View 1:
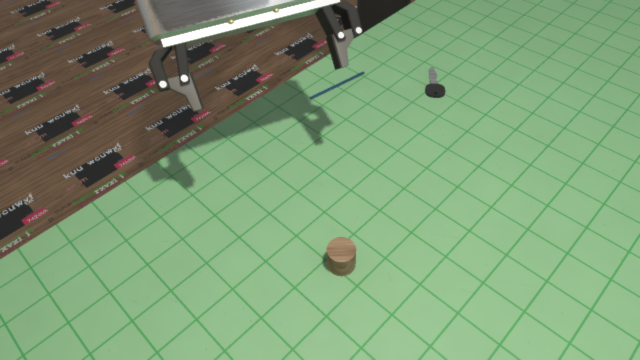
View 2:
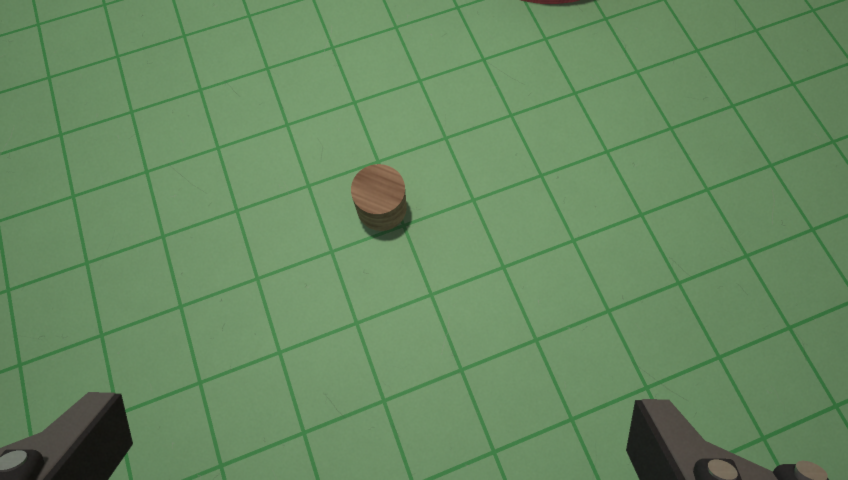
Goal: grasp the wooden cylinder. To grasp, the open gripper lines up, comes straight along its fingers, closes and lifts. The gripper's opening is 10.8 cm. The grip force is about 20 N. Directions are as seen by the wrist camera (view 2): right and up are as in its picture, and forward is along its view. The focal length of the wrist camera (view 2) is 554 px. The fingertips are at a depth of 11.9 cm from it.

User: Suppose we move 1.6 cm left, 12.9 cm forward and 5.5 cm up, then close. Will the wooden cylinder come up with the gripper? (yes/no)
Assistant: yes

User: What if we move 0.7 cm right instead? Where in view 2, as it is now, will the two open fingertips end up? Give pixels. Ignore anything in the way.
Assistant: (159, 418) and (660, 424)

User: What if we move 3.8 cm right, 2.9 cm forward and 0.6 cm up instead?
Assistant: (326, 361) and (731, 366)

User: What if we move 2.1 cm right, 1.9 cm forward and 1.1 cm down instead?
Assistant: (252, 437) and (686, 443)

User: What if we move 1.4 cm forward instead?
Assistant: (159, 401) and (608, 406)

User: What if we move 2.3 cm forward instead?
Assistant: (175, 390) and (596, 395)

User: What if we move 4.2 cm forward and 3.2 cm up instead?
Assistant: (205, 262) and (575, 266)

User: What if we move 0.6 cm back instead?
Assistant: (111, 428) and (641, 435)
